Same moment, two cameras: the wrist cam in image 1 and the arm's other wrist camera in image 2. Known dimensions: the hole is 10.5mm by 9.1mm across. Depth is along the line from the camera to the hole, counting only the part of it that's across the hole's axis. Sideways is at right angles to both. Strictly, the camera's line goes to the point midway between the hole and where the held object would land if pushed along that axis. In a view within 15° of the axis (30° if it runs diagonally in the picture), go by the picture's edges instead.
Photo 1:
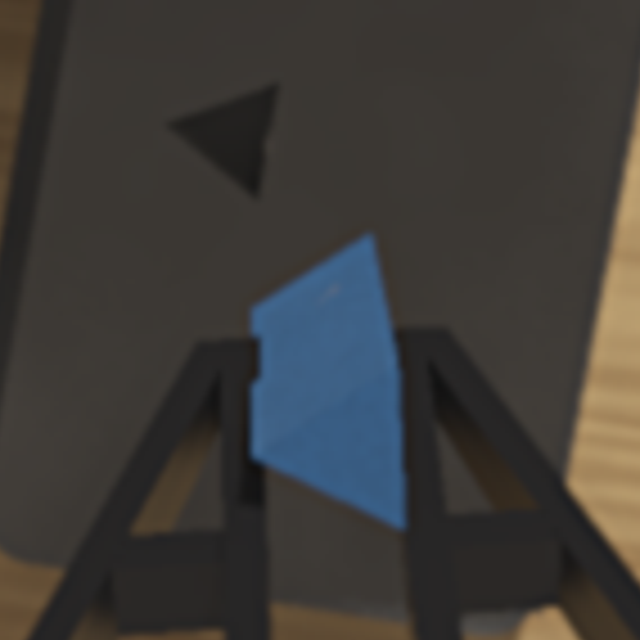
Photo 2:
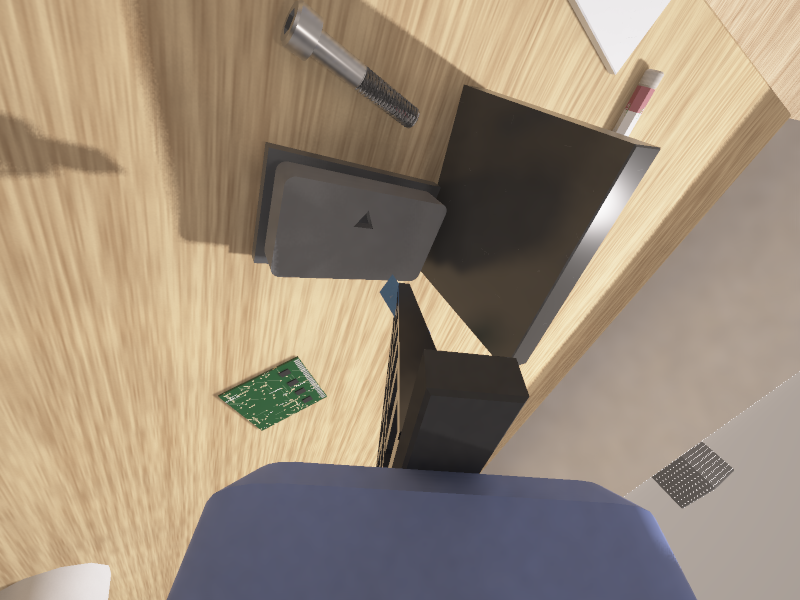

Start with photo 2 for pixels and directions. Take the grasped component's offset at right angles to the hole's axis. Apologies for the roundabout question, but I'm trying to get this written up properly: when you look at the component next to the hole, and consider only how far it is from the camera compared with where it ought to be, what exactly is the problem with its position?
It's too far from the camera
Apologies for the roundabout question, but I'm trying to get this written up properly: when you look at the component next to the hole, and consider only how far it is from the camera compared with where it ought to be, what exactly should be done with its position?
Move it closer to the camera
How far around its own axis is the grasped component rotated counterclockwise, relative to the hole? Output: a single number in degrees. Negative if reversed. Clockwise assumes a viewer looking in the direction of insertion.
+13
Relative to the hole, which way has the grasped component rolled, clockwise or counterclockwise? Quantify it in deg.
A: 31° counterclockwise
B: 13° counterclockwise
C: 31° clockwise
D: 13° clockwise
B
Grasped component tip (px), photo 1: [333, 305]
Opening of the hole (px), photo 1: [233, 135]
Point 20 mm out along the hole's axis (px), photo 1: [230, 184]
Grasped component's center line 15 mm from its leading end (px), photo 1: [342, 377]
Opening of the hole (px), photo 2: [365, 222]
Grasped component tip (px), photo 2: [390, 285]
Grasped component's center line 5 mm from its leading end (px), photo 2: [395, 292]
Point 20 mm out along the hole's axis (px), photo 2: [381, 243]
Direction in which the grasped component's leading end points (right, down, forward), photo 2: [-0.40, -0.62, 0.67]
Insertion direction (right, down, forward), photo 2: [-0.43, -0.62, 0.66]
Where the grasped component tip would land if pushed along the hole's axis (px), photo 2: [356, 235]
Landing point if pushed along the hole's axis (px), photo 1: [317, 180]
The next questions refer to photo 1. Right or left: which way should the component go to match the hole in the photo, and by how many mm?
Left, 7.1 mm
